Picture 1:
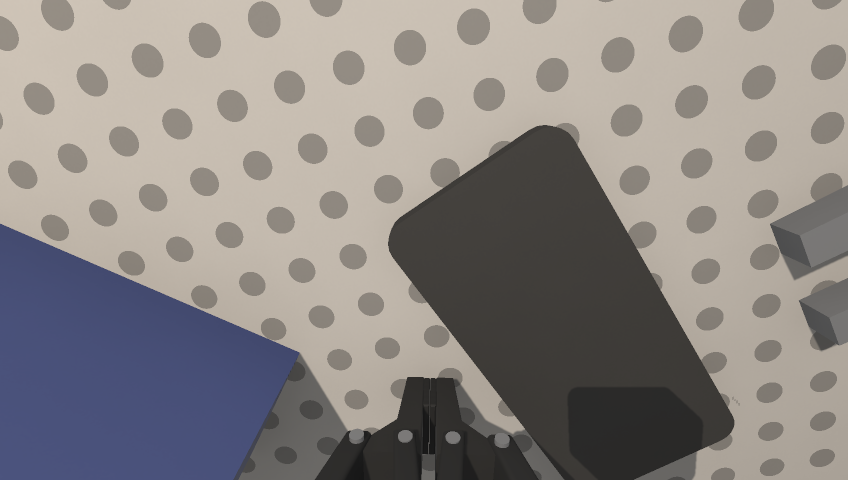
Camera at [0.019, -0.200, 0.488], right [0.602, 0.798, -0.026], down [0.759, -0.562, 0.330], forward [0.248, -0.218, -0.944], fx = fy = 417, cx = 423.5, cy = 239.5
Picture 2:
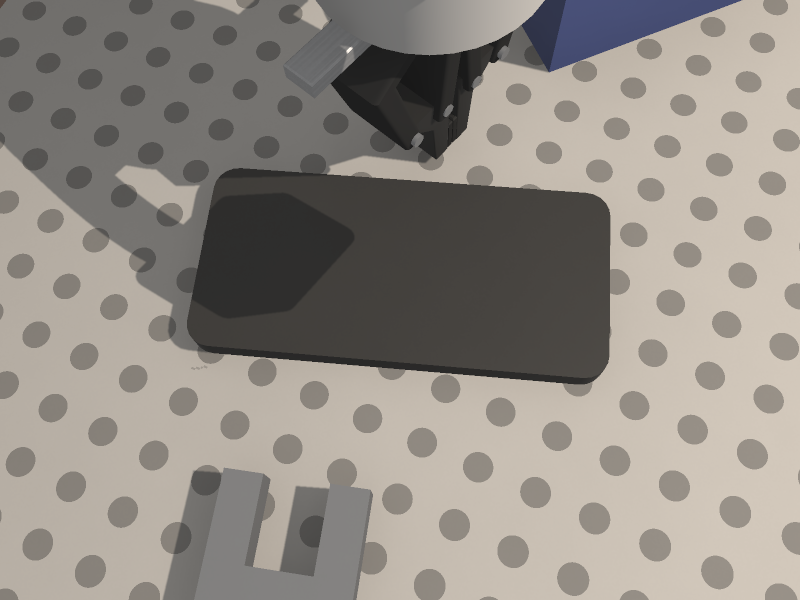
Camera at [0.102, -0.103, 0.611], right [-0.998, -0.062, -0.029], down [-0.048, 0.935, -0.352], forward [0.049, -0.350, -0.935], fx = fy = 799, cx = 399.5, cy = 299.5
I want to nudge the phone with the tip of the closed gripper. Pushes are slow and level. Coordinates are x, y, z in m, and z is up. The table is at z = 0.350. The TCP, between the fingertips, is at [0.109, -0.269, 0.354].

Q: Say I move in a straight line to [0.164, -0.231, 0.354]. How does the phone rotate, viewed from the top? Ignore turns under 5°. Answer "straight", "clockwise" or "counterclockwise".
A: counterclockwise
